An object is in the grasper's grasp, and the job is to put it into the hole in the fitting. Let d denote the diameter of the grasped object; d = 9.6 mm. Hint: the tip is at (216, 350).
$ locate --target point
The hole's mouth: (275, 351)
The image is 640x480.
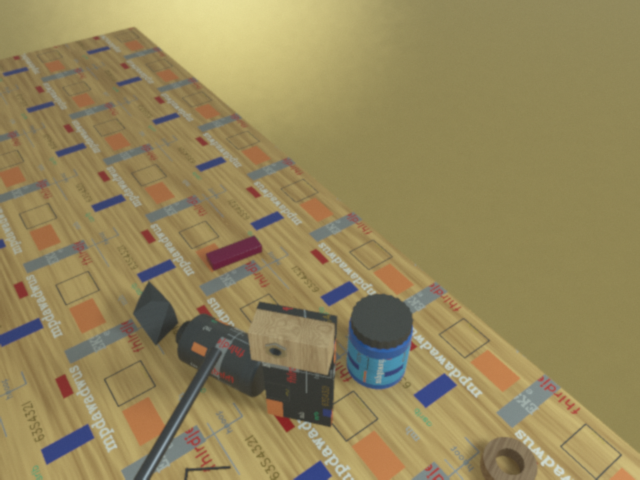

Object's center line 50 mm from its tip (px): (183, 408)
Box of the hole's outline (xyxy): [269, 347, 281, 355]
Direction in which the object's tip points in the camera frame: [0.35, -0.69, 0.64]
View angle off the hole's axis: 56.8°
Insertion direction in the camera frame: [0.23, -0.67, 0.71]
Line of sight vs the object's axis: 65.2°
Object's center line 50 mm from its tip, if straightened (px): (190, 408)
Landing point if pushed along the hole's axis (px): (220, 341)
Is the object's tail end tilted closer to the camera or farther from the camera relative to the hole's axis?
Farther
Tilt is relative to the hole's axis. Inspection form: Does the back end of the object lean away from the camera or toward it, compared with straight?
The back end leans 6.0° away from the camera.
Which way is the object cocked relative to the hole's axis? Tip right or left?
Right
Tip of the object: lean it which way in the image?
Left
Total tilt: 8.6°
